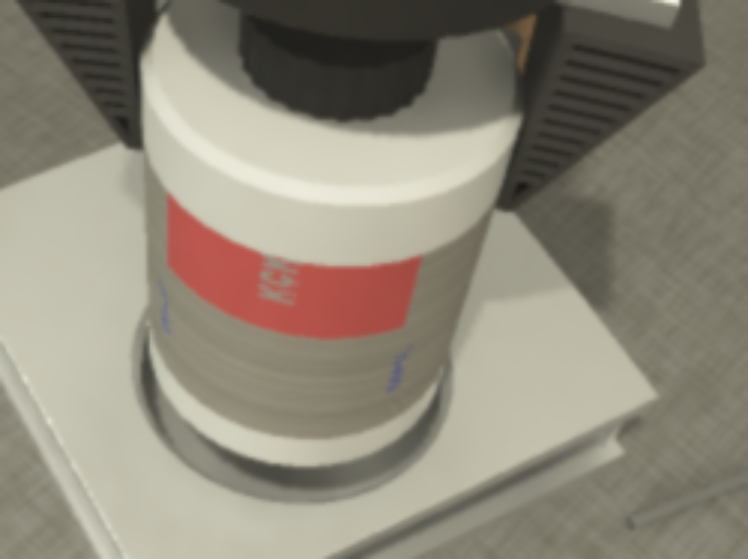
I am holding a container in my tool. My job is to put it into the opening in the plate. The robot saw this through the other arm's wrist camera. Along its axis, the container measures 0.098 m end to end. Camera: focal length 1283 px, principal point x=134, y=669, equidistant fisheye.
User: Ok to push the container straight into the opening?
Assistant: Yes. It's lined up and straight, so guide it straight in.
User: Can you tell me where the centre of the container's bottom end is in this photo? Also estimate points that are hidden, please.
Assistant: x=296, y=343
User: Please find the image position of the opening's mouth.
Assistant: x=293, y=361
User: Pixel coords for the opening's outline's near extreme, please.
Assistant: x=273, y=493
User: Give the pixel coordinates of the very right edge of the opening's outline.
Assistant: x=444, y=385
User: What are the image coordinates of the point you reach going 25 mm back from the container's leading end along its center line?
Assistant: x=305, y=275
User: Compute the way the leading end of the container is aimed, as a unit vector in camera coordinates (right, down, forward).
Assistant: [0.03, 0.35, 0.94]
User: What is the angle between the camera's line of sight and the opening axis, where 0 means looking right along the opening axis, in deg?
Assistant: 34.5
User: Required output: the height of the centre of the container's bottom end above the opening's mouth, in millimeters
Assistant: 7
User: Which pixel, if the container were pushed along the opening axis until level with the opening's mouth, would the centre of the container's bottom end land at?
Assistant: x=293, y=361
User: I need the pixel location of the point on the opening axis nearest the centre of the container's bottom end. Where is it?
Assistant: x=296, y=343
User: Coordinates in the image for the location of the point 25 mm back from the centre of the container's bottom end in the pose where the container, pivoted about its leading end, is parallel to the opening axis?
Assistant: x=305, y=275
